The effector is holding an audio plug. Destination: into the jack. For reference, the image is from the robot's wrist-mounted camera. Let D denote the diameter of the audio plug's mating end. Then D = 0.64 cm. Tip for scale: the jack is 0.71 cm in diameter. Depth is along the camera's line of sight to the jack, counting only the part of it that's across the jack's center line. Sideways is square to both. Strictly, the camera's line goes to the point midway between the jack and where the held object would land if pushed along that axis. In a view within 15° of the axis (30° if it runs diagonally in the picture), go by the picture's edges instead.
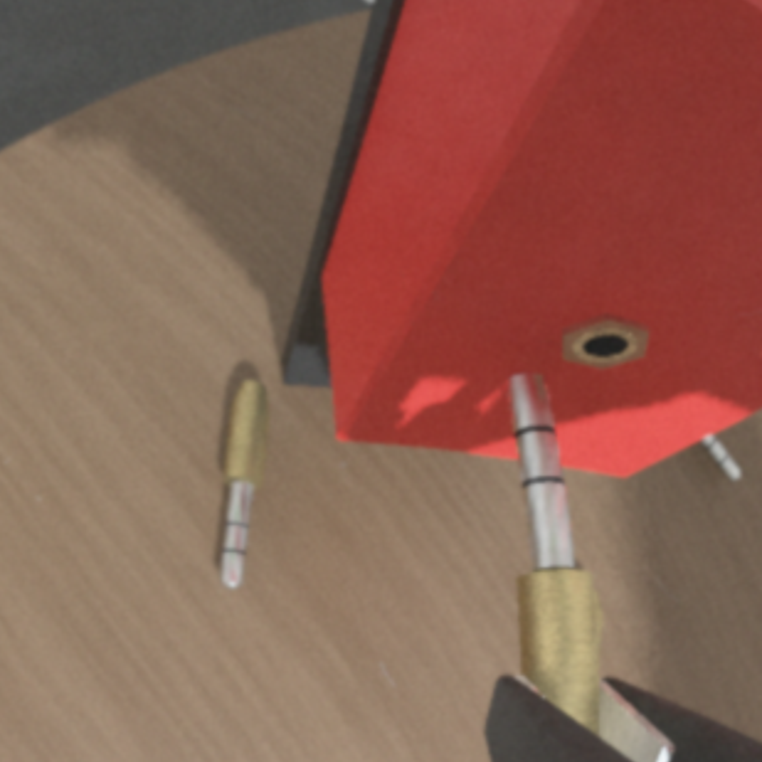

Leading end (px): (524, 377)
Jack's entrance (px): (605, 346)
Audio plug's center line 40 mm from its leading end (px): (558, 649)
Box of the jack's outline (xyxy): [582, 333, 628, 357]
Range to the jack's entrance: 10.3 cm
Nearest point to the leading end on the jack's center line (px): (609, 361)
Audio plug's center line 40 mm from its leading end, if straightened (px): (549, 649)
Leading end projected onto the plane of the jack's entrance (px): (521, 361)

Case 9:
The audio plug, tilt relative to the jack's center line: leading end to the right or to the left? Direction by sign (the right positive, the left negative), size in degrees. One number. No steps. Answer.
-2

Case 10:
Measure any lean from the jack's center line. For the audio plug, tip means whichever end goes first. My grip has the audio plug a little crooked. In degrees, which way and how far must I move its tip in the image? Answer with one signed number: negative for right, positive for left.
-2°

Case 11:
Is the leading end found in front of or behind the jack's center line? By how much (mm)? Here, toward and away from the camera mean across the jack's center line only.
Behind, 2.2 mm
